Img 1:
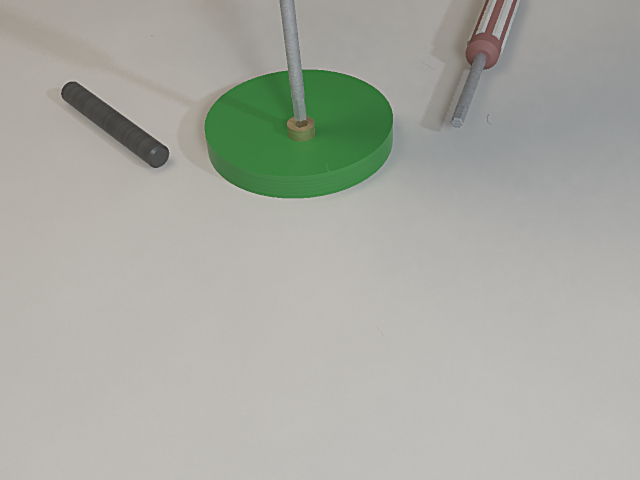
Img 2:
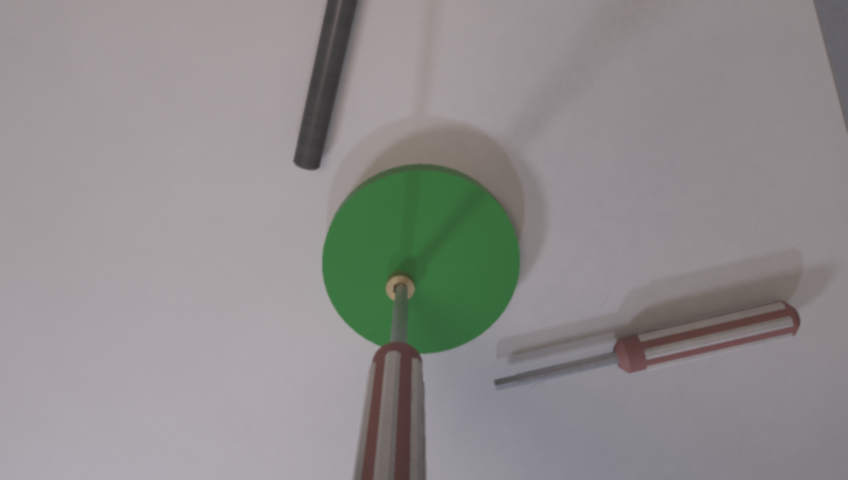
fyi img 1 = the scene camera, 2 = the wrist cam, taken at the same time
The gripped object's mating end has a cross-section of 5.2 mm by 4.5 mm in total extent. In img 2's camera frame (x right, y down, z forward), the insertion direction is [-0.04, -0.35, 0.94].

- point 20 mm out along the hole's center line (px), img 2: (400, 312)

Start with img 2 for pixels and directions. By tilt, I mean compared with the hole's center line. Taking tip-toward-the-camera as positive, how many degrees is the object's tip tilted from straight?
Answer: -2 degrees

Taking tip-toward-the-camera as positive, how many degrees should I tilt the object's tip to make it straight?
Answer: 2 degrees
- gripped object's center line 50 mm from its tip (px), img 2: (397, 355)
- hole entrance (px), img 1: (300, 123)
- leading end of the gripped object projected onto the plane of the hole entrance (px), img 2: (401, 288)

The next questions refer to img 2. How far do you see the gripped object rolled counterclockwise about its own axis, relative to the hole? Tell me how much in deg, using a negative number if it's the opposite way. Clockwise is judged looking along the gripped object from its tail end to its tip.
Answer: 6
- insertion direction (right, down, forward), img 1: [0.04, 0.74, 0.67]
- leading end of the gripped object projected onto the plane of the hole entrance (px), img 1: (300, 122)
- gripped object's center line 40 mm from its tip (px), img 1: (289, 26)
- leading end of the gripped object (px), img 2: (401, 290)
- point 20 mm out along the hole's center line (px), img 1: (297, 79)
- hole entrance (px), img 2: (400, 288)

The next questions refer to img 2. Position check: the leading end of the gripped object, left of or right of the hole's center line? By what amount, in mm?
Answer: right, 0.6 mm
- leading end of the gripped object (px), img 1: (300, 118)
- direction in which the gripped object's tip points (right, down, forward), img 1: [0.08, 0.74, 0.67]

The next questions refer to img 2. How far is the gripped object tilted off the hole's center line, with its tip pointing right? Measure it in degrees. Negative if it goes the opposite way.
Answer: 1

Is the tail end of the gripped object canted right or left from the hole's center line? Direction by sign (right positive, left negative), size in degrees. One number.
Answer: -1
